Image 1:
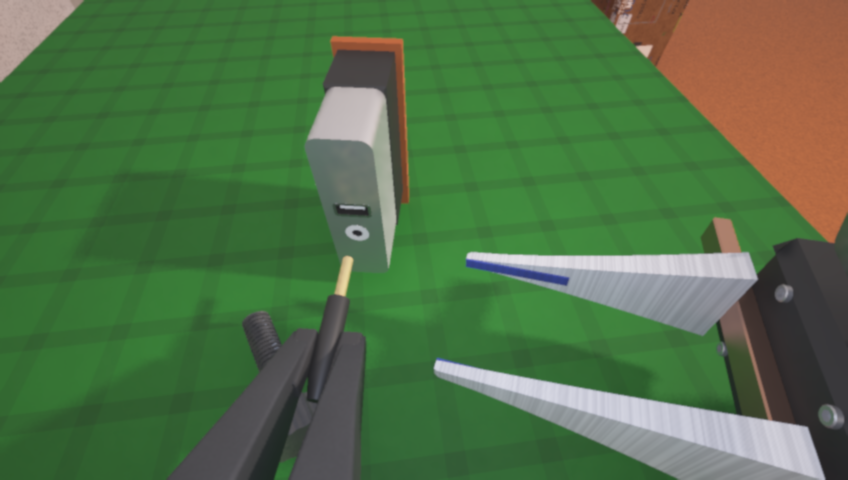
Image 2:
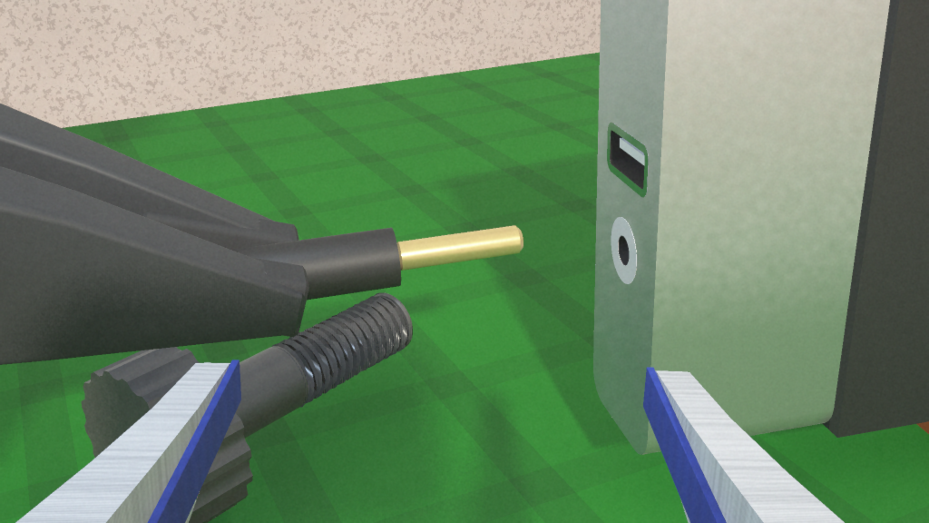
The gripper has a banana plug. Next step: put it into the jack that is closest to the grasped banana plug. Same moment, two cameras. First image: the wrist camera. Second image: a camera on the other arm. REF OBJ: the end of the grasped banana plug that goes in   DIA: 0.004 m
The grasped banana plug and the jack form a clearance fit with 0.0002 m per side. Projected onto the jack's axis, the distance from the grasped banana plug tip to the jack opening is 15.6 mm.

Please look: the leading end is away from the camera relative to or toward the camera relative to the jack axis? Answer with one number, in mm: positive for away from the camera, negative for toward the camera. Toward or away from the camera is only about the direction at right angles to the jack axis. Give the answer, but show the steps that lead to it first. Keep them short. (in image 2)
Image 2: leading end at (520, 238), jack at (623, 250)
Image 1: leading end at (348, 258), jack at (357, 233)
Let g be the gap along the axis, d the offset away from image 2's camera, and s the offset downward in image 2
s ≈ -3.5 mm
In image 2 it looks 14.1 mm out along the axis: 0.94 g + 0.35 d = 14.1
In image 1 it looks -1.2 mm across the axis (right is positive): -0.77 d + 0.64 s = -1.2
Solving: g = 15.5 mm, d = -1.4 mm
Final answer: -1.4
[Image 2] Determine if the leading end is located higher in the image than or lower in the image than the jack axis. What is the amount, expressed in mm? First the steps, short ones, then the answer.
Leading end at (520, 238), jack at (623, 250)
Gap along the axis ≈ 15.6 mm
Pushed straight in, it lands at (624, 226)
Its miss has a component of 24.3 px up in the image
Scale that way ≈ 6.87 px/mm
Offset = 24.3 / 6.87 = 3.5 mm
Final answer: Higher, 3.5 mm
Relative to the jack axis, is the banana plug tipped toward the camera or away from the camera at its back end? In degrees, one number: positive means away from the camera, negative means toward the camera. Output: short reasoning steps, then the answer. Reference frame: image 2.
If it were straight, the banana plug would be seen about 75° from end-on
It's seen about 76° from end-on
Its back end leans 76 - 75 = 1° away from the camera, so its leading end points toward the camera
Final answer: +1
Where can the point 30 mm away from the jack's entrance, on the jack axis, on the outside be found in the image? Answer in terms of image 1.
(342, 295)
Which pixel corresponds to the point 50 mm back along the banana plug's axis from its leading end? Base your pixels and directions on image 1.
(317, 392)
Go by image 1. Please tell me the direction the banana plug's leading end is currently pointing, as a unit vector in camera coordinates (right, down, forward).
[0.08, -0.81, 0.59]
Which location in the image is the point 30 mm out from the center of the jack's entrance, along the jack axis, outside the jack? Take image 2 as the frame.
(422, 276)
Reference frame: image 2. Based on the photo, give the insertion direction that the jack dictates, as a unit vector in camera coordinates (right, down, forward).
[0.97, -0.12, 0.19]
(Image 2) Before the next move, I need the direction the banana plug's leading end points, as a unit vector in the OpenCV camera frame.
[0.97, -0.14, 0.19]
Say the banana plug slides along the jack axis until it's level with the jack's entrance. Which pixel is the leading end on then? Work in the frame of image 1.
(355, 227)
